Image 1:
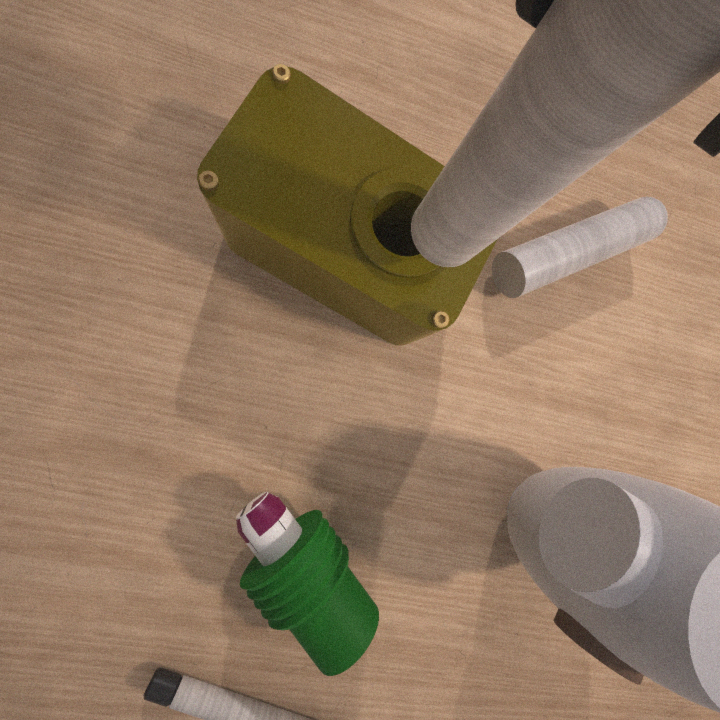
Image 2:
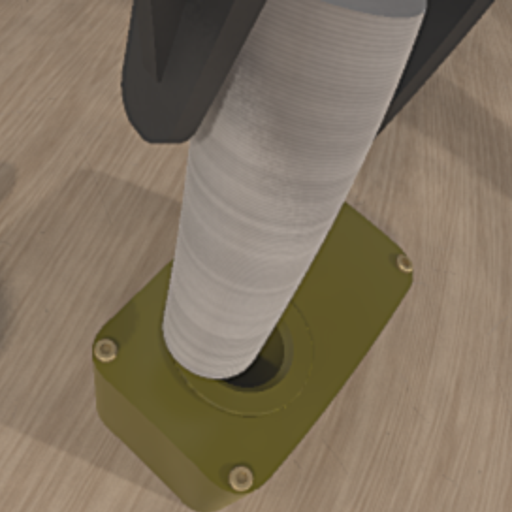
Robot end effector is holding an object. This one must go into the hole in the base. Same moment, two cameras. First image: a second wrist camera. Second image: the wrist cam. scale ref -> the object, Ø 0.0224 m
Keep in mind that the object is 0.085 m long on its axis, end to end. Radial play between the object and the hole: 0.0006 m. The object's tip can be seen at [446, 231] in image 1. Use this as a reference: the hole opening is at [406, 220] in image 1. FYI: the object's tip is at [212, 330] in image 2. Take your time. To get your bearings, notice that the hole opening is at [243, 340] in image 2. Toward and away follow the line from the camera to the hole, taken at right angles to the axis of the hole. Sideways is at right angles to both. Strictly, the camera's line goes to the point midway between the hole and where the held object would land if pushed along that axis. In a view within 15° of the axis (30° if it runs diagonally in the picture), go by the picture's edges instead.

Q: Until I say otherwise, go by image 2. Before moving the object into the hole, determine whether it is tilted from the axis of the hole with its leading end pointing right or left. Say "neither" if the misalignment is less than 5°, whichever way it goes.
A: neither

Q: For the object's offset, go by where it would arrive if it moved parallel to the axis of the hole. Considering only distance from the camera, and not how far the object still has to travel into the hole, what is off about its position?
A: It is too close to the camera

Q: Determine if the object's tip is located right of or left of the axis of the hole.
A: left

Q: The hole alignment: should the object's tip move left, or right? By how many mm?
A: right, 7.8 mm
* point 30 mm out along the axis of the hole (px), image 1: [441, 167]
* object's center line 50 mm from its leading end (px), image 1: [571, 98]
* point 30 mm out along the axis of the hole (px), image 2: [275, 279]
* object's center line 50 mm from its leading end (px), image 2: [264, 178]
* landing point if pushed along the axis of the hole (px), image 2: [201, 356]
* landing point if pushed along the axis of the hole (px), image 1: [428, 250]

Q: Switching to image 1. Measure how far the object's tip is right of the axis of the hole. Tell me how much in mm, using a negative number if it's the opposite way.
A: 12.1
